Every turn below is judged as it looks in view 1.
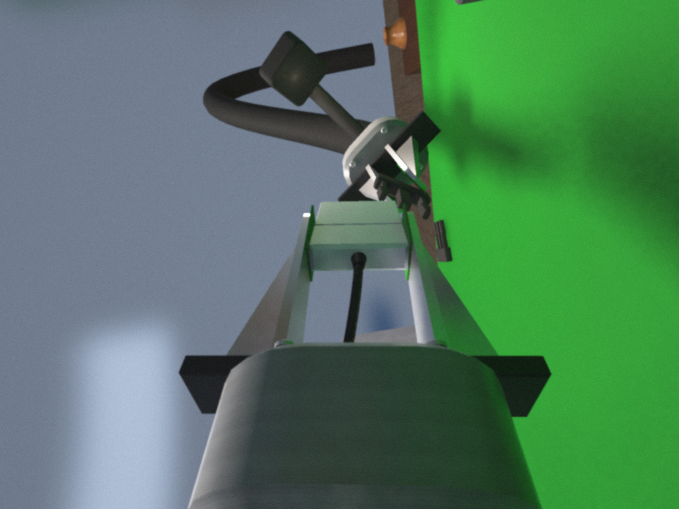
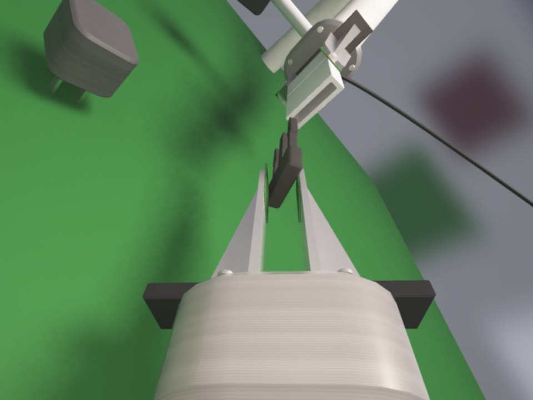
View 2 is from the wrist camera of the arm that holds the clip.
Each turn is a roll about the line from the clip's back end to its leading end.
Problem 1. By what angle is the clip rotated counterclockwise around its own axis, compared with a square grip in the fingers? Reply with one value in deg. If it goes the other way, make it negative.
+22
